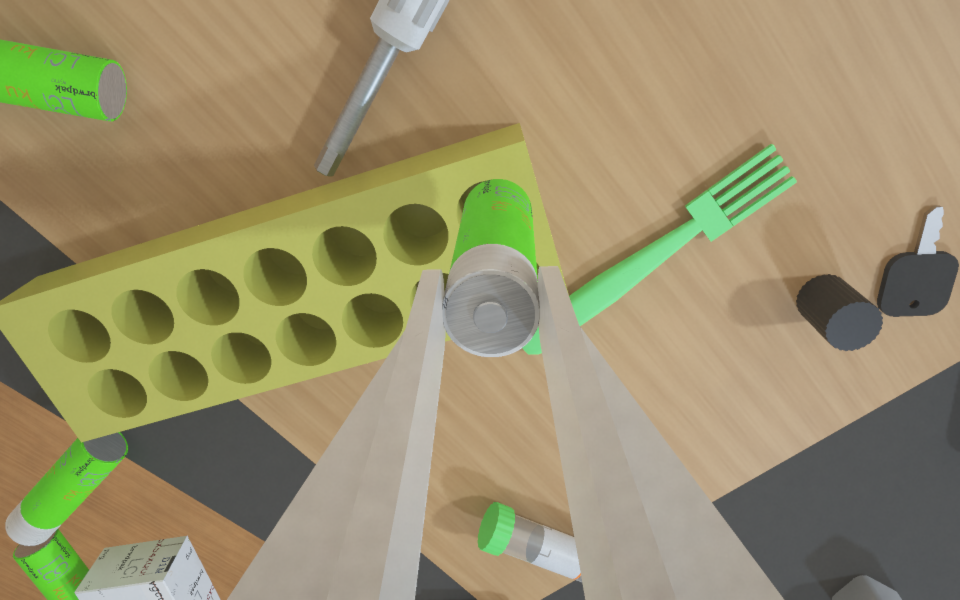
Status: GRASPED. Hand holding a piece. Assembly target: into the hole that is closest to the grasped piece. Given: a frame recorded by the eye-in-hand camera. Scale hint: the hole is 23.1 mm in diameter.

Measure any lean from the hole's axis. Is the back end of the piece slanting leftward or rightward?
It slants leftward.

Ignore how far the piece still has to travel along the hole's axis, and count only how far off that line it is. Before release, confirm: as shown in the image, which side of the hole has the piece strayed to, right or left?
Right

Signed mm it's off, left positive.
-2.7 mm

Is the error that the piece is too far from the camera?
No

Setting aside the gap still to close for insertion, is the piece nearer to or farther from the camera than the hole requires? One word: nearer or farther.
nearer

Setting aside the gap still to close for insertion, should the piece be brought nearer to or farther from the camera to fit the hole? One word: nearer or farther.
farther
